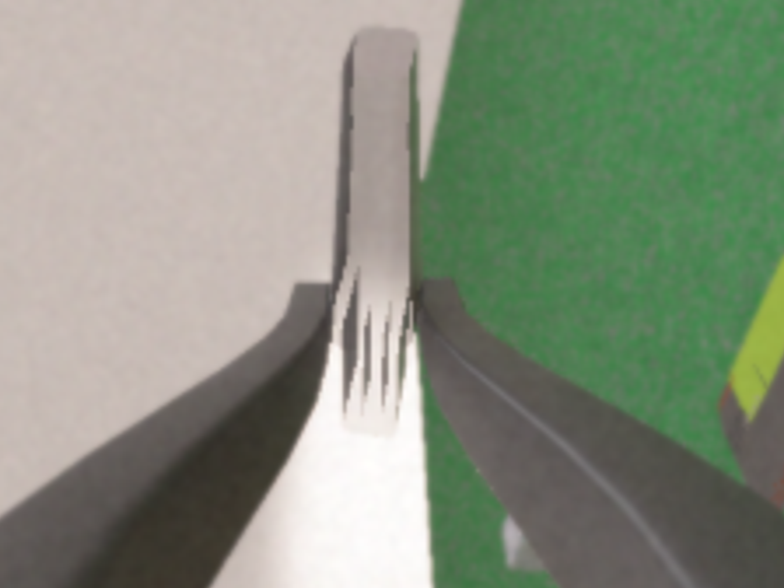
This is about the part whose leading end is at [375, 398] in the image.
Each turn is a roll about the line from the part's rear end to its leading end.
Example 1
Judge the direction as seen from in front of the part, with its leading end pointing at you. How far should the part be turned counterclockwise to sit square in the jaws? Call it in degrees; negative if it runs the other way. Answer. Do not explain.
-11
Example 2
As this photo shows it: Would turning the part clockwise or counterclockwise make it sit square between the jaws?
Counterclockwise
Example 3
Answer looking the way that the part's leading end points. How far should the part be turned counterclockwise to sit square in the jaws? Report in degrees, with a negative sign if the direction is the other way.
+11
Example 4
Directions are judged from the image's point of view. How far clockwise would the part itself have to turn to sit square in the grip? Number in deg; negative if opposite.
-11
